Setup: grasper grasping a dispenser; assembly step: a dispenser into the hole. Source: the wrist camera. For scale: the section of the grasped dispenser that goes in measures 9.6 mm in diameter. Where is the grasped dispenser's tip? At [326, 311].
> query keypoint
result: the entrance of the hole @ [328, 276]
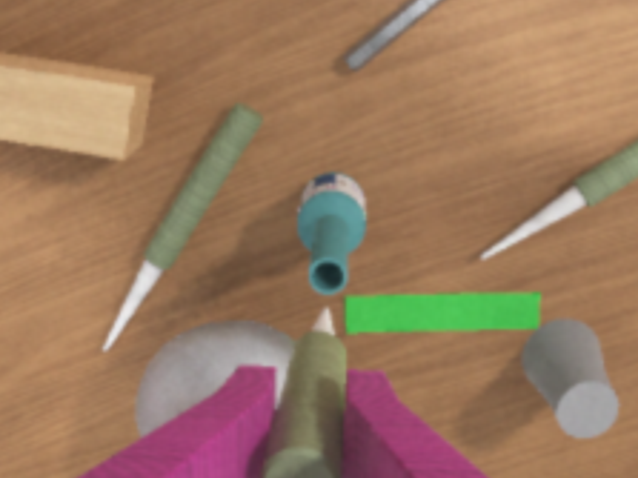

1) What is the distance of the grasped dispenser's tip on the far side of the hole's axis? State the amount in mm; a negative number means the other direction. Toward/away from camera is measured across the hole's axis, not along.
3.3

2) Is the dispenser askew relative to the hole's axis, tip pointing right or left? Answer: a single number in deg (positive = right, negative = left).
1.0

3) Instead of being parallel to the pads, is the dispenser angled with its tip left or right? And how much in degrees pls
right, 0.6 degrees

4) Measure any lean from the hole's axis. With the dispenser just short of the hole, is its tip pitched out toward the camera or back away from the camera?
Back away from the camera
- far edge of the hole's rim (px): [327, 290]
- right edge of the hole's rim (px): [343, 277]
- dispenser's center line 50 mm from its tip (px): [319, 355]
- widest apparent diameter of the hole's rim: 31 px
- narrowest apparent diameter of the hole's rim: 29 px
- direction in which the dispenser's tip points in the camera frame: [0.06, -0.35, 0.94]
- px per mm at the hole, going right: 3.0

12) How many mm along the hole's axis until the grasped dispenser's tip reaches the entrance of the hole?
Hard to tell from this far: probably 2 to 32 mm. A closer look would settle it.
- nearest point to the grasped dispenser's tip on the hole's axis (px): [326, 301]
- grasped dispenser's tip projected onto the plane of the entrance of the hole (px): [327, 285]
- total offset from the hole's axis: 3.3 mm
